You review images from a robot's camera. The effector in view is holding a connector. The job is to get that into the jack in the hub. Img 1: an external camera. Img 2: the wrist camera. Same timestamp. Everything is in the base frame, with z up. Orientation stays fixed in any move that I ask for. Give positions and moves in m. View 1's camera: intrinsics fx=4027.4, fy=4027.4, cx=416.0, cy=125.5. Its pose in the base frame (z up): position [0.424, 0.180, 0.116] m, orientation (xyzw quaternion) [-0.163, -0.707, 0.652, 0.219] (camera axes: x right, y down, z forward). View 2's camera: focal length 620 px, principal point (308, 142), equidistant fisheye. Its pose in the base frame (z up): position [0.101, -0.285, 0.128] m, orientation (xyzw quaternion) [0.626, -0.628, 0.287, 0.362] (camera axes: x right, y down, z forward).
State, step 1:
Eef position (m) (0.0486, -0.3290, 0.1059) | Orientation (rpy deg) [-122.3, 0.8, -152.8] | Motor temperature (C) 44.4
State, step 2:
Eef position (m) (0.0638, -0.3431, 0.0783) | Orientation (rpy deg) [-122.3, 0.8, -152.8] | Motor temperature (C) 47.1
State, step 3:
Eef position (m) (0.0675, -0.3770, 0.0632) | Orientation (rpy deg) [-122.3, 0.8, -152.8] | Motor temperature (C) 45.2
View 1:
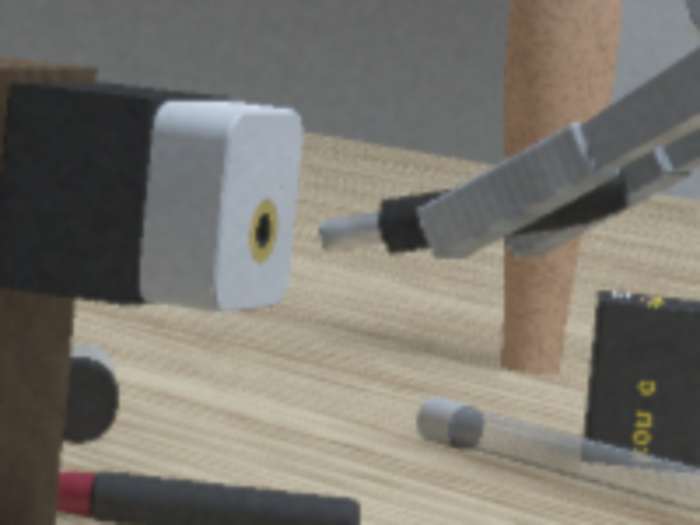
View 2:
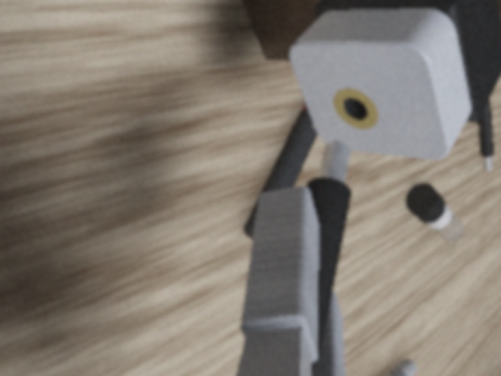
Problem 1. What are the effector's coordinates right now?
(0.0675, -0.3770, 0.0632)

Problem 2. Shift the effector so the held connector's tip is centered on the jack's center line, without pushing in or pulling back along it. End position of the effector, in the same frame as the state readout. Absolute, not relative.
(0.0697, -0.3754, 0.0632)

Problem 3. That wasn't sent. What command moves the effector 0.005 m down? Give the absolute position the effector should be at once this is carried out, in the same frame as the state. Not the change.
(0.0675, -0.3770, 0.0582)
